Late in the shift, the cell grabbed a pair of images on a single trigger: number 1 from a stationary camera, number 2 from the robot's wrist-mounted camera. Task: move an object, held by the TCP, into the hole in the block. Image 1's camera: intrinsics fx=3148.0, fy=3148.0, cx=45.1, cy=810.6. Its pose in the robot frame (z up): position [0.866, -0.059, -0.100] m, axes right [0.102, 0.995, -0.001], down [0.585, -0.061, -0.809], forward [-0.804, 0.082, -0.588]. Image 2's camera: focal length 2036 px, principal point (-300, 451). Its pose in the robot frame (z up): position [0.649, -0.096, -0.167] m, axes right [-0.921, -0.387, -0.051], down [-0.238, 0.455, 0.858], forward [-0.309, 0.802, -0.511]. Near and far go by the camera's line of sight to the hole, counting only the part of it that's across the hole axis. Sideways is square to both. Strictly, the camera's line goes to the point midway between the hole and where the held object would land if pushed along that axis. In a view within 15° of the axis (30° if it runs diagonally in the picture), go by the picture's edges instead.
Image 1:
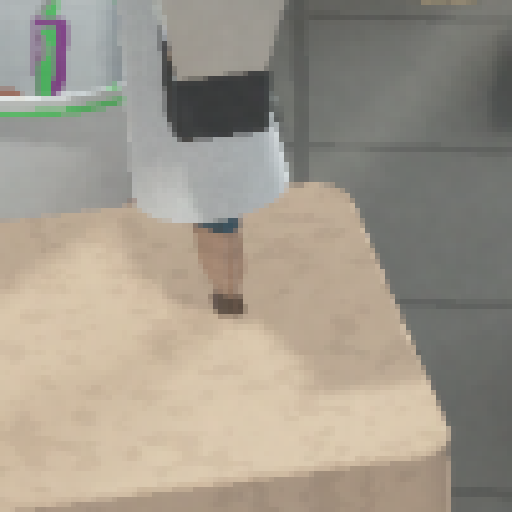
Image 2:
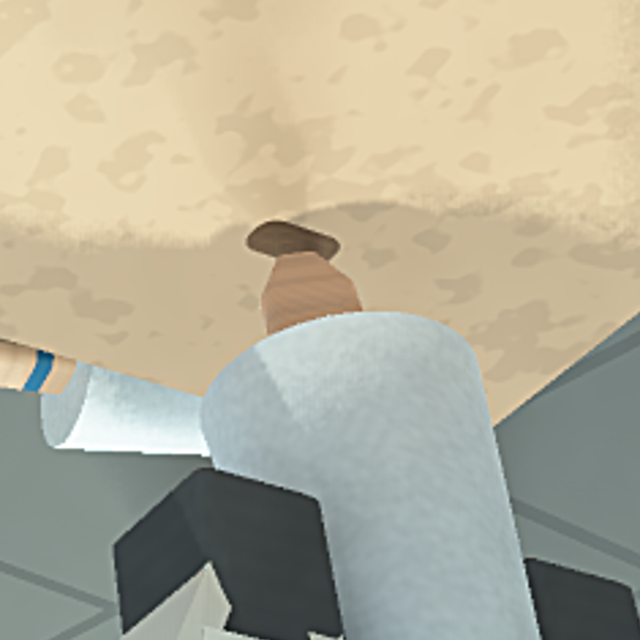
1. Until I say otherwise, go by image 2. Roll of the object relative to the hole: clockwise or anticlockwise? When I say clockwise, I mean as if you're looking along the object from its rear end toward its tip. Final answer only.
Anticlockwise
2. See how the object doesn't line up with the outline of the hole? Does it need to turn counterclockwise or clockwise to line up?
clockwise
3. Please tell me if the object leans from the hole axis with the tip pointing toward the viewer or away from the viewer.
Away
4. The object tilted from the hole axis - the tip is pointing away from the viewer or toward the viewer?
Away
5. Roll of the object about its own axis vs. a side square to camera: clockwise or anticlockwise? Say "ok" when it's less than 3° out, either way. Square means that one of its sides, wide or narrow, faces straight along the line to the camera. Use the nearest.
Clockwise
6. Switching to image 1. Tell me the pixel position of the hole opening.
(228, 303)
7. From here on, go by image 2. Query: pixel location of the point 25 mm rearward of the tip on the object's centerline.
(389, 569)
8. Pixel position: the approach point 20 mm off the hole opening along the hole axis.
(343, 498)
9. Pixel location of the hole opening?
(293, 244)
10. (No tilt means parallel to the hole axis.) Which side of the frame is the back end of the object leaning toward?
Right
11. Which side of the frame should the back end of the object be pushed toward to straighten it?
Left
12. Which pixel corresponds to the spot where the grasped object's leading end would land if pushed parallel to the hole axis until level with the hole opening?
(293, 244)
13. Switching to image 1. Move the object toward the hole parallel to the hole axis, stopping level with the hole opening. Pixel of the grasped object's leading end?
(227, 302)
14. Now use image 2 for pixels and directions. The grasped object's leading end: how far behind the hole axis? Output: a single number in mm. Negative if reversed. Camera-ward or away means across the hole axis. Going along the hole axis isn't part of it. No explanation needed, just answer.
0.0
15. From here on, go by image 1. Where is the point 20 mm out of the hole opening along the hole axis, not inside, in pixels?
(217, 123)
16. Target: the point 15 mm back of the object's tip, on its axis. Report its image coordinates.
(205, 159)
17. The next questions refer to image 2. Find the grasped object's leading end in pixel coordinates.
(296, 259)
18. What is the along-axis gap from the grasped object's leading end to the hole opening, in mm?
1.3 mm
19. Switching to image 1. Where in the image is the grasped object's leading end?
(227, 291)
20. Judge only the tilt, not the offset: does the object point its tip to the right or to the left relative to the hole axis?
Right
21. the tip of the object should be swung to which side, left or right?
left
